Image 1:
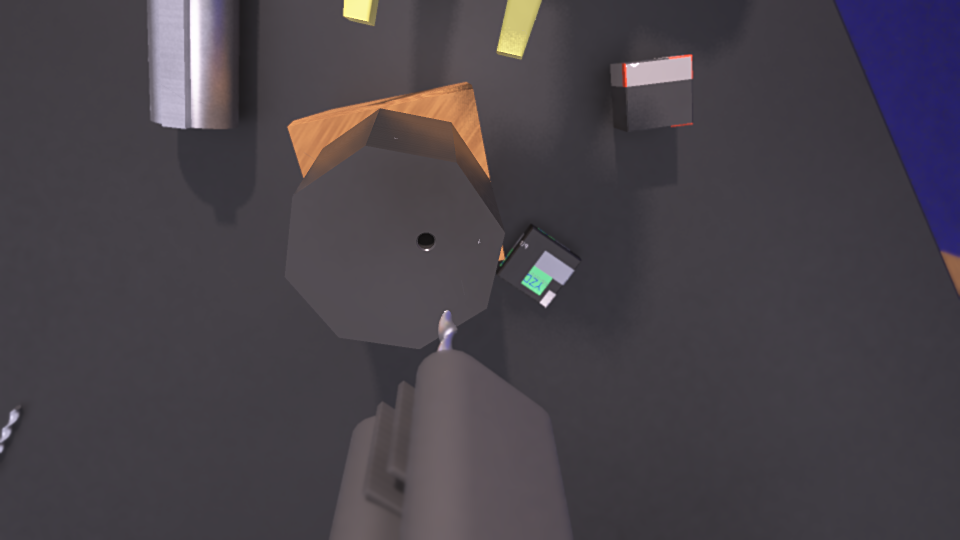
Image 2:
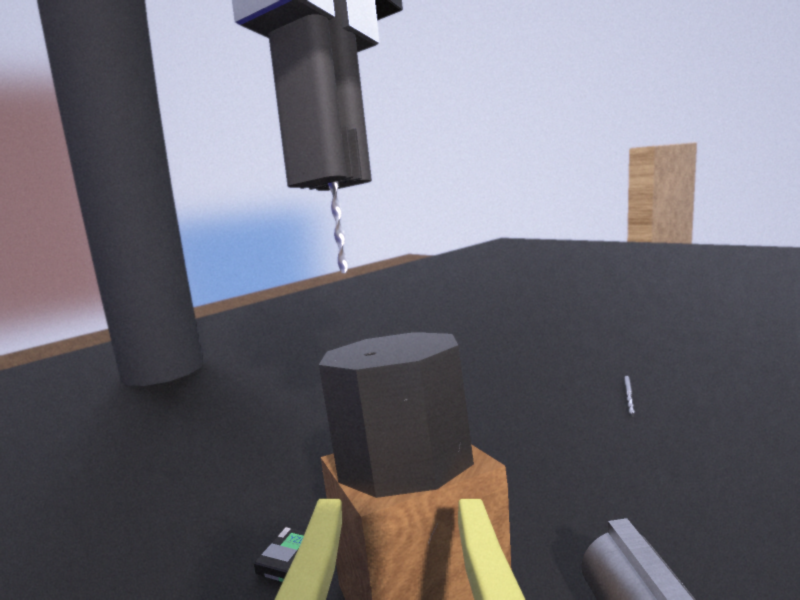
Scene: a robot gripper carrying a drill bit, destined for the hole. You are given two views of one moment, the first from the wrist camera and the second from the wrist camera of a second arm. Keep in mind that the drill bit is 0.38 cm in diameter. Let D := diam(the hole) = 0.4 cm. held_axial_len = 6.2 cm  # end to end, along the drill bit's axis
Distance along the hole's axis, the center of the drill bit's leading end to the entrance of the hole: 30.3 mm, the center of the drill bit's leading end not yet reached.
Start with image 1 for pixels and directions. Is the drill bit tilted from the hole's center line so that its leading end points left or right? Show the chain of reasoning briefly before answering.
Leading end at x=448, y=318
10 mm back along its center line: x=447, y=346
If it were straight, that would be at x=449, y=344
The difference has a component of 2.2 px left
At about 5.47 px/mm, that's 2.2 / 5.47 = 0.4 mm
Its tail end leans asin(0.4 / 10) = 2° that way, so its leading end points right
=> right
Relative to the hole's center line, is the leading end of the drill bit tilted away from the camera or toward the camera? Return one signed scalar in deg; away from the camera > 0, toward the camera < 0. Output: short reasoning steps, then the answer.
If it were straight, the drill bit would be seen about 29° from end-on
It's seen about 31° from end-on
Its tail end leans 31 - 29 = 2° away from the camera, so its leading end points toward the camera
=> -2
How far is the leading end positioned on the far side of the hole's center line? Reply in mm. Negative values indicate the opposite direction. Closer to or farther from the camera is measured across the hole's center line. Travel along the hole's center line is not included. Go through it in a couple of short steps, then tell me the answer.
Image 1: leading end at x=448, y=318, hole at x=426, y=241
Image 2: leading end at x=343, y=272, hole at x=370, y=353
Let g be the gap along the axis, d the offset away from image 1's camera, and s the offset to the right in image 1
s ≈ 4.5 mm
In image 1 it looks 14.9 mm out along the axis: 0.38 g + 0.93 d - 0.04 s = 14.9
In image 2 it looks 30.4 mm out along the axis: 0.98 g + 0.22 d - 0.02 s = 30.4
Solving: g = 30.2 mm, d = 3.9 mm
=> 3.9
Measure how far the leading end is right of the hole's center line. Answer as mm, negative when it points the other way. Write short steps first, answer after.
Leading end at x=448, y=318, hole at x=426, y=241
Gap along the axis ≈ 30.3 mm
Pushed straight in, it lands at x=445, y=256
Its miss has a component of 18.7 px right
Scale that way ≈ 4.2 px/mm
Offset = 18.7 / 4.2 = 4.5 mm
=> 4.5
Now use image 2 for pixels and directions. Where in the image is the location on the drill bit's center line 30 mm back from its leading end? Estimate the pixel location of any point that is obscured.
x=334, y=189
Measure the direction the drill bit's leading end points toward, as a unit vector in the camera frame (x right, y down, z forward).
[0.11, 0.99, 0.07]
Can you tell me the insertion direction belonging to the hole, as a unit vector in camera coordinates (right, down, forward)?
[0.14, 0.98, 0.12]
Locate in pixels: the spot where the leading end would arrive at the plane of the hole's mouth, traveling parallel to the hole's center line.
x=356, y=354
